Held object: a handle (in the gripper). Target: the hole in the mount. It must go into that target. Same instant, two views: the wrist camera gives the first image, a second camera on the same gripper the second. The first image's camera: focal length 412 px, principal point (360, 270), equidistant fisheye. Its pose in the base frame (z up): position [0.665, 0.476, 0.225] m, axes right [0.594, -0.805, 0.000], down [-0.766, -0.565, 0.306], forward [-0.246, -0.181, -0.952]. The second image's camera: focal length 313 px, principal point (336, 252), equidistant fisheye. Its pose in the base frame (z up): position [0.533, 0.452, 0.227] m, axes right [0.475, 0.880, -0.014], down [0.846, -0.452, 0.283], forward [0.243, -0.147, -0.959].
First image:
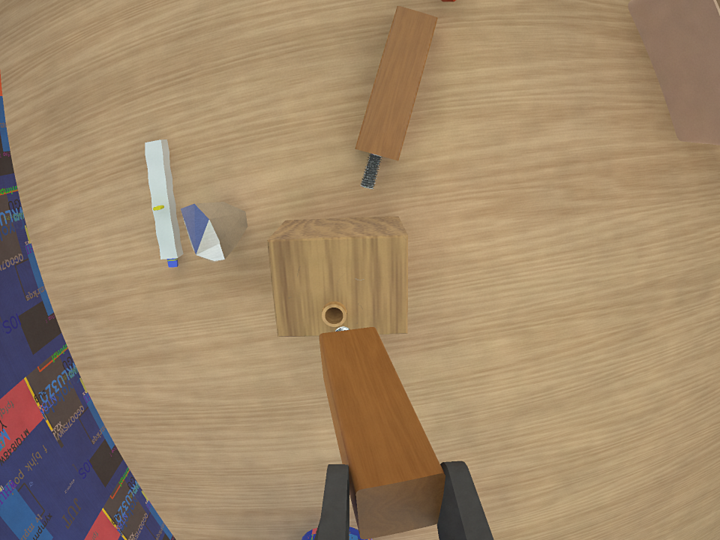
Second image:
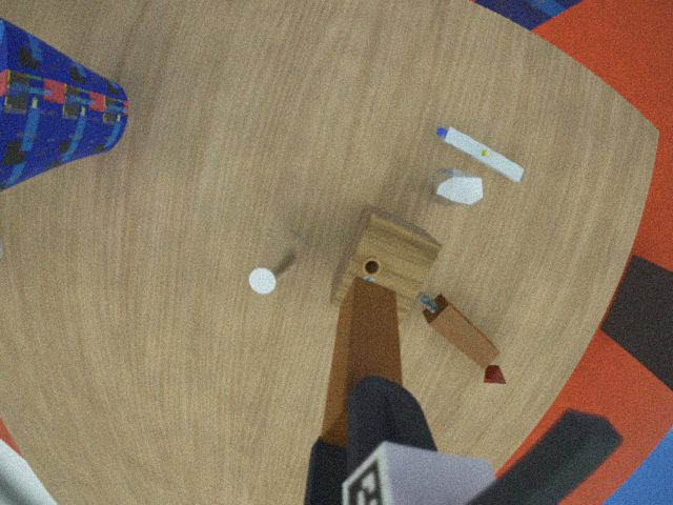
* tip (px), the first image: (342, 334)
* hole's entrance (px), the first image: (334, 315)
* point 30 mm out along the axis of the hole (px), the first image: (329, 346)
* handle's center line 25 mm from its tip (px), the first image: (352, 364)
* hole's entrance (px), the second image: (371, 267)
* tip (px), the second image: (367, 282)
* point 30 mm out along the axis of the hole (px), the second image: (377, 286)
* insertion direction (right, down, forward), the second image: [0.01, -0.28, 0.96]
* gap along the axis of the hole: 15 mm
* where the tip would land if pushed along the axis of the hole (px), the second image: (365, 272)
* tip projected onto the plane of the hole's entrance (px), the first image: (344, 319)
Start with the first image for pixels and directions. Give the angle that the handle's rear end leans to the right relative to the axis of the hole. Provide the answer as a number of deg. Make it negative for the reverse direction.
+10
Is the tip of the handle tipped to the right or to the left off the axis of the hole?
left
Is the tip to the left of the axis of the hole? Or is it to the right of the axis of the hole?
right
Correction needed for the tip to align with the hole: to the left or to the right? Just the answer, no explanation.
left
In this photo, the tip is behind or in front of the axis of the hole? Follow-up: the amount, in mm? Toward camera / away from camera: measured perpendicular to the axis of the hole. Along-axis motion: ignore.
1 mm behind
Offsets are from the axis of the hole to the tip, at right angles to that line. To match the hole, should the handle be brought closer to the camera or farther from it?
Closer
